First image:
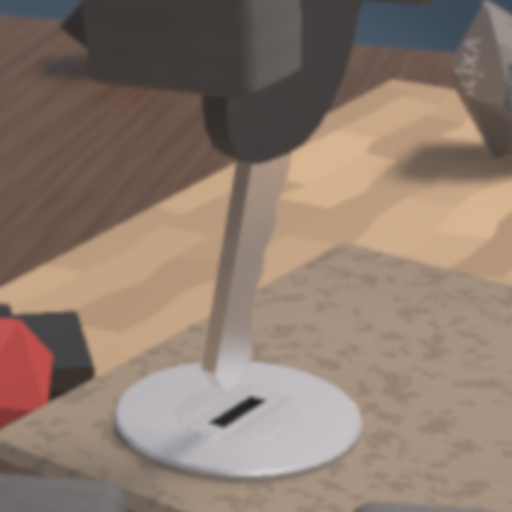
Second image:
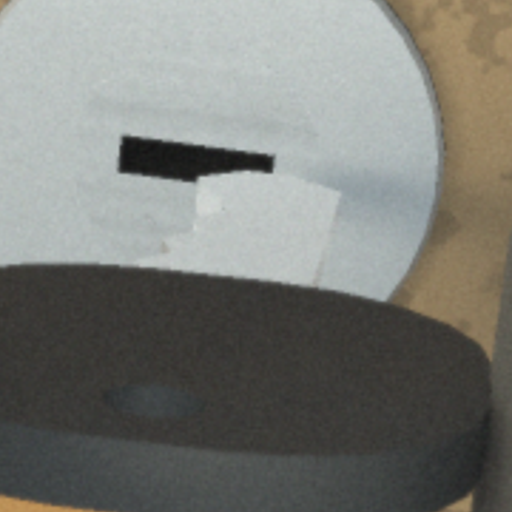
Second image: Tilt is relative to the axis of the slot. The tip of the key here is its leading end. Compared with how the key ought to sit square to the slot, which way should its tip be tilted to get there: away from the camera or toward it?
Toward it

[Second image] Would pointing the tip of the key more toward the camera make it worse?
No

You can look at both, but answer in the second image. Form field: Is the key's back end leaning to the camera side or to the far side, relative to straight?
The back end leans 6° to the camera side.

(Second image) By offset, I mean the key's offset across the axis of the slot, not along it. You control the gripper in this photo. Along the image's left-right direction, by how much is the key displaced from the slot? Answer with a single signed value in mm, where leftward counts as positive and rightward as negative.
-4.4 mm

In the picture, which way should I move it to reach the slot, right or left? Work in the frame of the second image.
left

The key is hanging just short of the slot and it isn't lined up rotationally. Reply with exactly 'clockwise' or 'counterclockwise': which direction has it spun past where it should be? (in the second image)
counterclockwise

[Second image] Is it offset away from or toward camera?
Toward

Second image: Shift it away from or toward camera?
Away

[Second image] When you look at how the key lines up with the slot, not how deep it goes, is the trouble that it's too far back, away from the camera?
No

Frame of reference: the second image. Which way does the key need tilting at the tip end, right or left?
Left

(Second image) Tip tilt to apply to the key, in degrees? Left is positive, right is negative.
+4°
